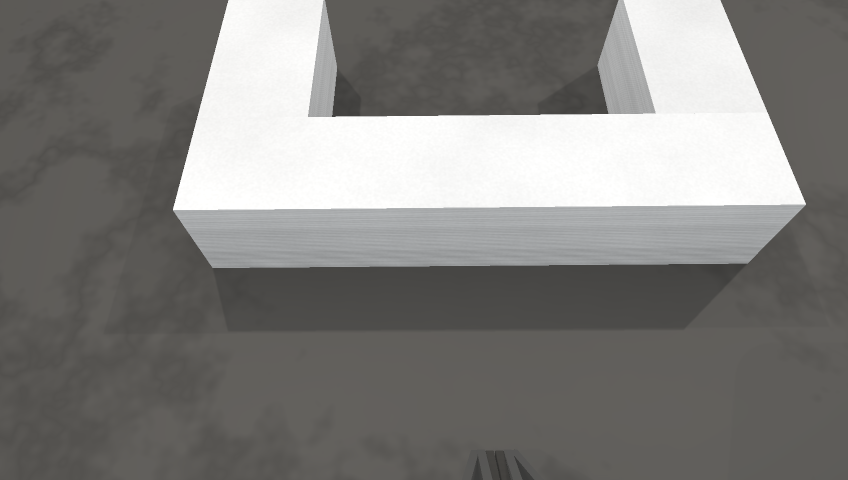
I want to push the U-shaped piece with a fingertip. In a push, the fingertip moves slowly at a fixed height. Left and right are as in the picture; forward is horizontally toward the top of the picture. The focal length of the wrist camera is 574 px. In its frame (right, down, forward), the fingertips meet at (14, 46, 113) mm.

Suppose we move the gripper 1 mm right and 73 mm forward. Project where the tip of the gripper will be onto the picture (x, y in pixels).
(480, 174)

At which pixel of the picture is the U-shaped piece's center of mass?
(477, 147)

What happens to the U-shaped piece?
It slides along with almost no turn.
